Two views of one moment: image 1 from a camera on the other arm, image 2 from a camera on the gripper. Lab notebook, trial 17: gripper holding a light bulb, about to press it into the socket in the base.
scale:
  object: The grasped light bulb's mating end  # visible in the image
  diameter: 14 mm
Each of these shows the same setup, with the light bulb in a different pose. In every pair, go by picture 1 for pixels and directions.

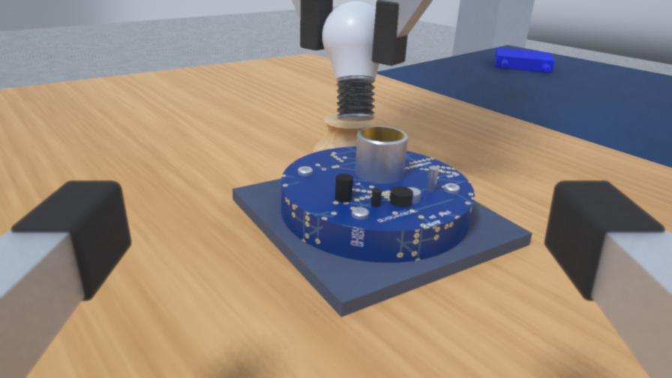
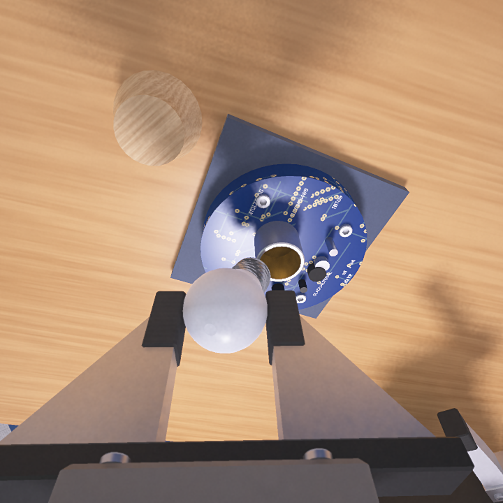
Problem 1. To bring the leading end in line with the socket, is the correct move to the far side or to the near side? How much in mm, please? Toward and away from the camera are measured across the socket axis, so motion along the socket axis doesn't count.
Near side, 3.4 mm

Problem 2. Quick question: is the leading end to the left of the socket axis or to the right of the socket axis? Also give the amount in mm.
Left, 9.8 mm

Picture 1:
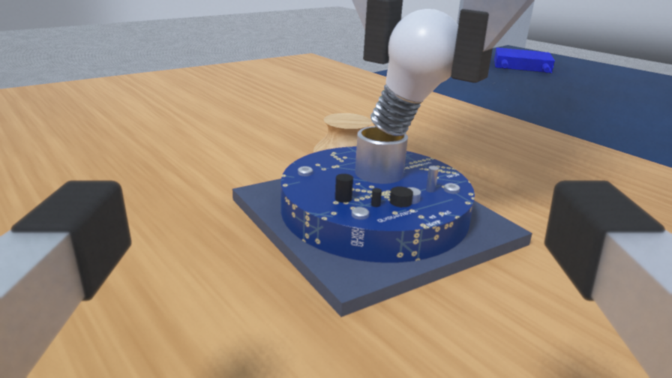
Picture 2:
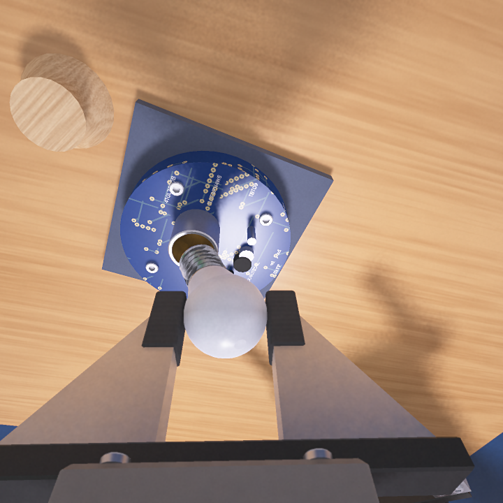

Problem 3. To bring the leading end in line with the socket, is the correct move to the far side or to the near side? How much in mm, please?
Far side, 1.8 mm

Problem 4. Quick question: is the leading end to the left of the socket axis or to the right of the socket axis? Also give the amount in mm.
Right, 1.5 mm

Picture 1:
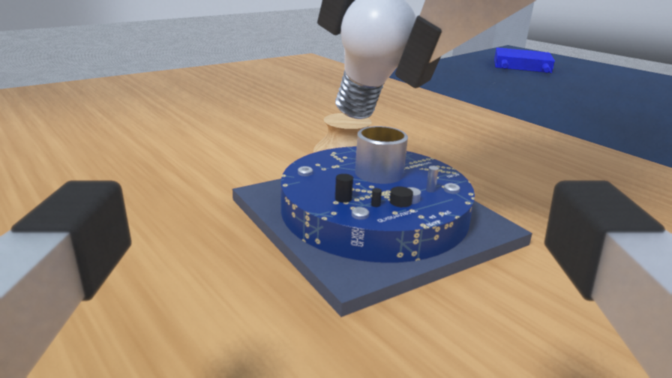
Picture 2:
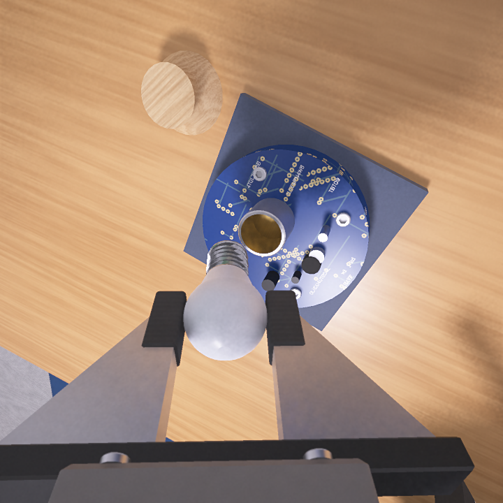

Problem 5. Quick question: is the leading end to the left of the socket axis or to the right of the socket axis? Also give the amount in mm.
Left, 10.5 mm

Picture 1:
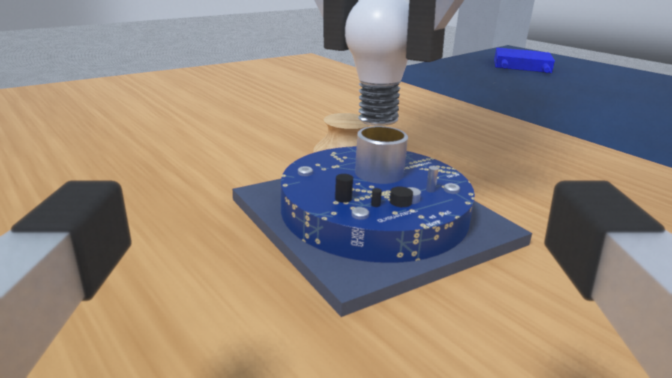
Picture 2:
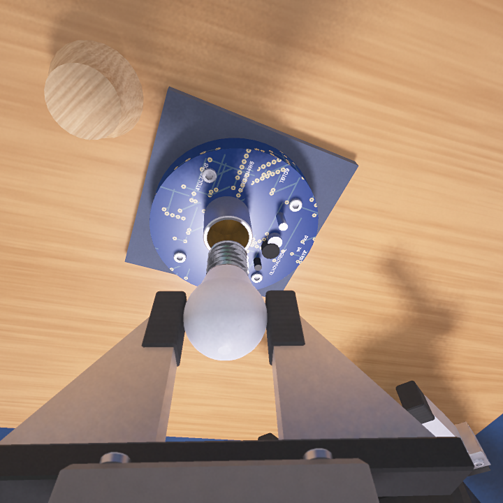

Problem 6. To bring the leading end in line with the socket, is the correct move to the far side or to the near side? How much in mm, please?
Far side, 2.8 mm

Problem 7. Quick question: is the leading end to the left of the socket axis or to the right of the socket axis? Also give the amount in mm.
Left, 2.0 mm

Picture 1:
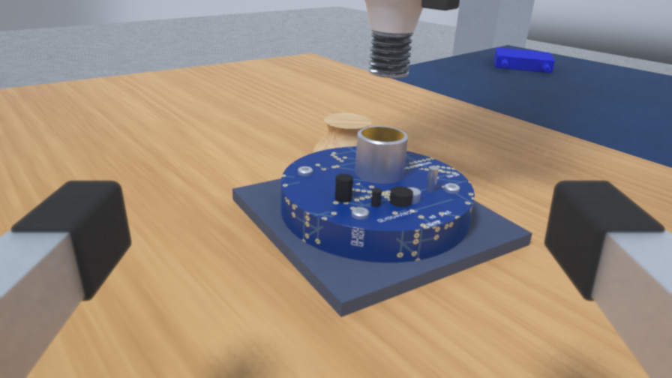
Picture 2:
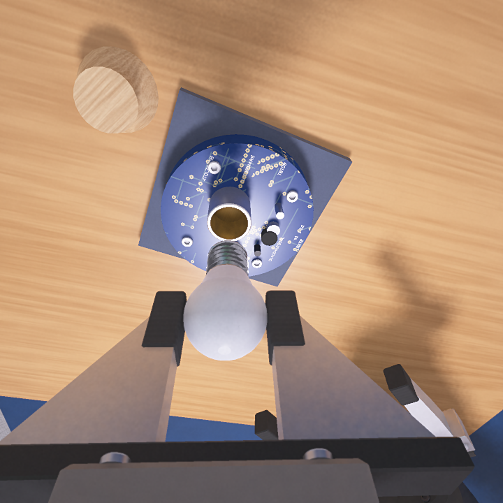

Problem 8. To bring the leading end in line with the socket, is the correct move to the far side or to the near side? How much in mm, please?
0.0 mm

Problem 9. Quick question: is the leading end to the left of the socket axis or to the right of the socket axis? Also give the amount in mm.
0.0 mm

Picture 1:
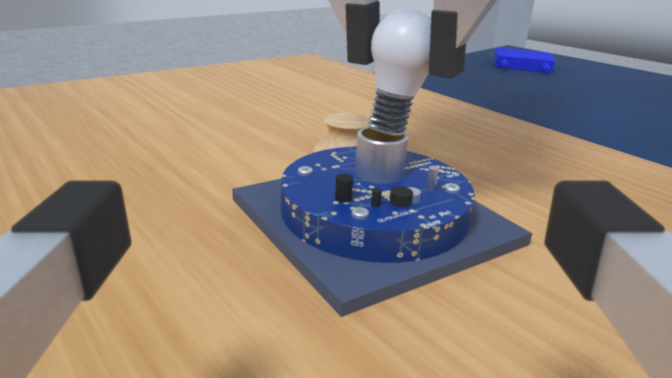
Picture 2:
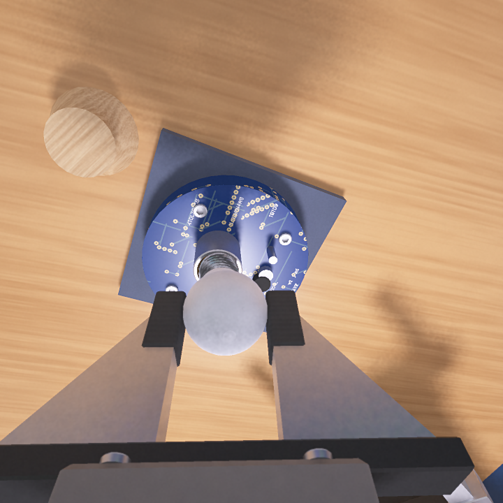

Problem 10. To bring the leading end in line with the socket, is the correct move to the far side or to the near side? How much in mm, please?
Near side, 1.2 mm

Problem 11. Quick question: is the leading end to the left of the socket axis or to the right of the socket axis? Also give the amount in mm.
Right, 1.0 mm
